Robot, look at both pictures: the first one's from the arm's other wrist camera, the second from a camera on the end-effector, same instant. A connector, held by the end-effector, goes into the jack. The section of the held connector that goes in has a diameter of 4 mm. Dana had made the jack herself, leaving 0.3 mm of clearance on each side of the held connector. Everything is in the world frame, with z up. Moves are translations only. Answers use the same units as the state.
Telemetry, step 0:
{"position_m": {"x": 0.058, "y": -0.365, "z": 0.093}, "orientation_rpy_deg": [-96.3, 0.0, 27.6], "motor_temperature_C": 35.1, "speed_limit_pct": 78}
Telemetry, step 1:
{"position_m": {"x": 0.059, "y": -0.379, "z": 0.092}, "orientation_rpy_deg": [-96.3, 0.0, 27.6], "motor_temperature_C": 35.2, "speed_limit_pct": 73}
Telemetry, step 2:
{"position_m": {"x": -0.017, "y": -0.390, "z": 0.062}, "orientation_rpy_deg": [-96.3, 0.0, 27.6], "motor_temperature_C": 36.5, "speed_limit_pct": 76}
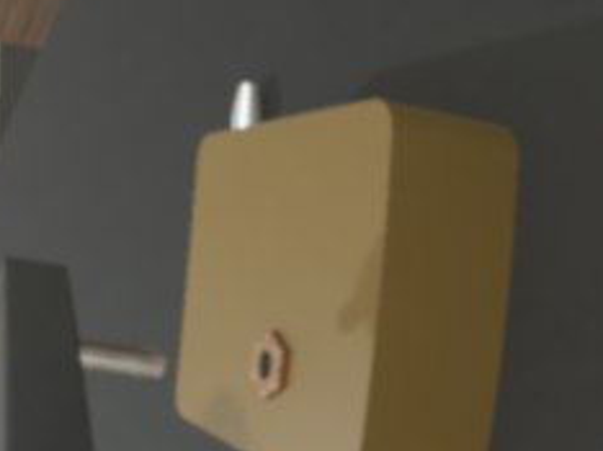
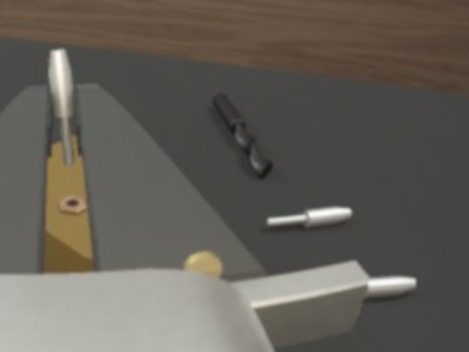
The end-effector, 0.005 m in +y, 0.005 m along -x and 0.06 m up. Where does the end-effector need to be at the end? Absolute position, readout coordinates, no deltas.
{"x": -0.022, "y": -0.385, "z": 0.122}
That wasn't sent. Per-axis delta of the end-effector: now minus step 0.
{"x": -0.075, "y": -0.025, "z": -0.031}
